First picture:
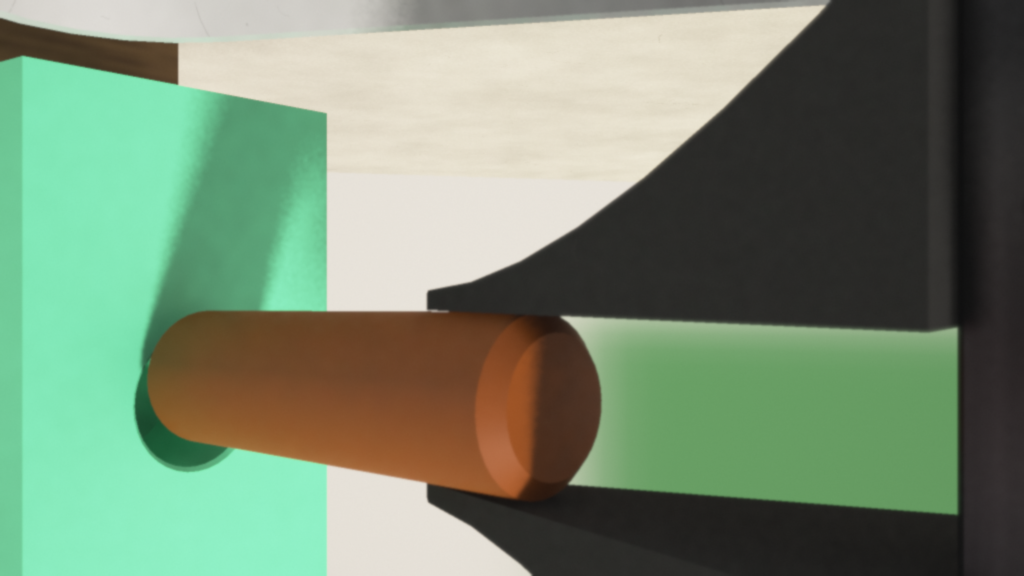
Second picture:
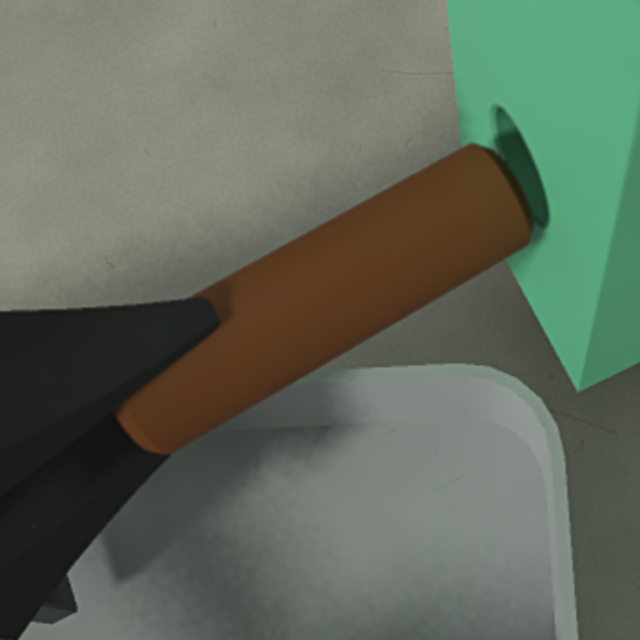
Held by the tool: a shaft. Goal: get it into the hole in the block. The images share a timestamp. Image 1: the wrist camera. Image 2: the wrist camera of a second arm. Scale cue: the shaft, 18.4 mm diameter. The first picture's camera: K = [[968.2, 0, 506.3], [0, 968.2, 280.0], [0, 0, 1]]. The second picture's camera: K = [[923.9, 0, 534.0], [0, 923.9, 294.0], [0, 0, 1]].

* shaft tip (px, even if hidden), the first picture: (202, 375)
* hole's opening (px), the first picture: (198, 399)
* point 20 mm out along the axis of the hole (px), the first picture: (291, 410)
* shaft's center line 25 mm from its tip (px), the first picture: (308, 384)
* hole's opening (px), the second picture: (519, 167)
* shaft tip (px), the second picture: (509, 188)
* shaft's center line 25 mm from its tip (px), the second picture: (369, 268)
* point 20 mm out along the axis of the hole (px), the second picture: (399, 218)
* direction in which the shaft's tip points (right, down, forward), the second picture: [0.84, -0.50, 0.21]
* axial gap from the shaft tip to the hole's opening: 2 mm
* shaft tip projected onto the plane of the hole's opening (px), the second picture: (521, 183)
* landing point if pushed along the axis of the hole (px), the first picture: (192, 374)
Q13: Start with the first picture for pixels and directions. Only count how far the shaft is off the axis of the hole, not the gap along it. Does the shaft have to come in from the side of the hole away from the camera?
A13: No
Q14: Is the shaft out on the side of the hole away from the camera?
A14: No
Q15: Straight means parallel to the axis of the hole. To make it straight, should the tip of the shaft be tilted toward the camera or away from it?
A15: The tip should be tilted 6° toward the camera.
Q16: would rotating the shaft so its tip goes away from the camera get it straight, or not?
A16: no
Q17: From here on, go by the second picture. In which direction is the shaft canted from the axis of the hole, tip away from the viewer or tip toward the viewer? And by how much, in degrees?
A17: 2° away
